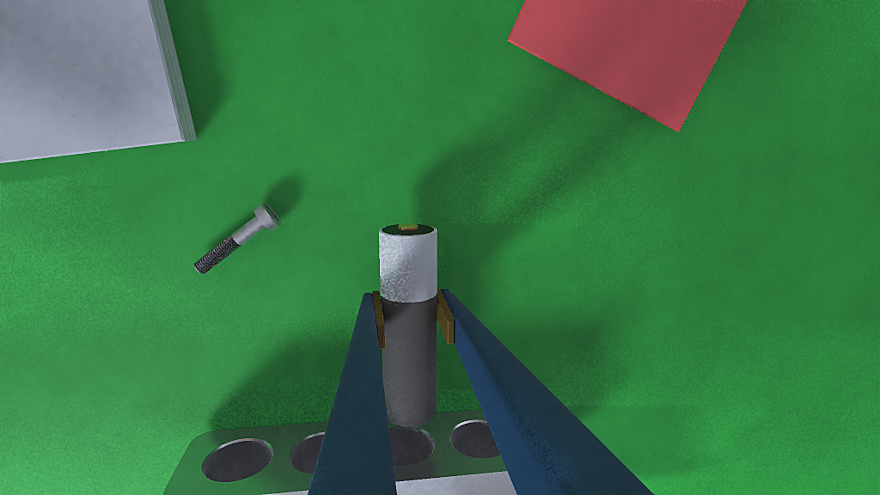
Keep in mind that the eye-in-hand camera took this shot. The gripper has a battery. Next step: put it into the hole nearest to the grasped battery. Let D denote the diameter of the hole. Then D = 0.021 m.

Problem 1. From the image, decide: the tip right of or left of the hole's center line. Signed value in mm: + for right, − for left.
2.5

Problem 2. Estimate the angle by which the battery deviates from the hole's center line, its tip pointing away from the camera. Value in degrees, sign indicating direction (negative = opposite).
0

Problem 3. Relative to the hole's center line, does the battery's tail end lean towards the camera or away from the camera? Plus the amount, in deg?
0°

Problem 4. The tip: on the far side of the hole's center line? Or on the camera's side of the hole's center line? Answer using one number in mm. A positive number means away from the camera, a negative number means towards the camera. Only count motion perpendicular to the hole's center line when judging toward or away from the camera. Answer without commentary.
2.5

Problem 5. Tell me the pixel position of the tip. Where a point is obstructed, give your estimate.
(410, 412)

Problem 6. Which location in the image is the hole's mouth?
(403, 444)

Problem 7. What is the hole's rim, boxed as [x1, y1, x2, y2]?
[372, 426, 433, 464]

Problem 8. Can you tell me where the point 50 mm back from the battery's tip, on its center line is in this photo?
(408, 274)

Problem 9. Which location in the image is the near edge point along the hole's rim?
(403, 464)

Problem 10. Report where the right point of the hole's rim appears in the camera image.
(433, 443)

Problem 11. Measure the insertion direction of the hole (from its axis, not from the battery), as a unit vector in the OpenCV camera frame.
[-0.01, 0.97, 0.24]

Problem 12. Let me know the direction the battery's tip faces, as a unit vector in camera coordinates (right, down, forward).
[-0.01, 0.97, 0.24]

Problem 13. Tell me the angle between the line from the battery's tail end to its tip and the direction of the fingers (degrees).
91°

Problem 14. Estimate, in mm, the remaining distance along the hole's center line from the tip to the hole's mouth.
11.0 mm

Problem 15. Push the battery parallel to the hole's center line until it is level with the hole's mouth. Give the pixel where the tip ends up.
(410, 439)

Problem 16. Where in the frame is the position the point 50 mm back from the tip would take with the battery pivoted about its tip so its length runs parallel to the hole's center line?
(408, 274)
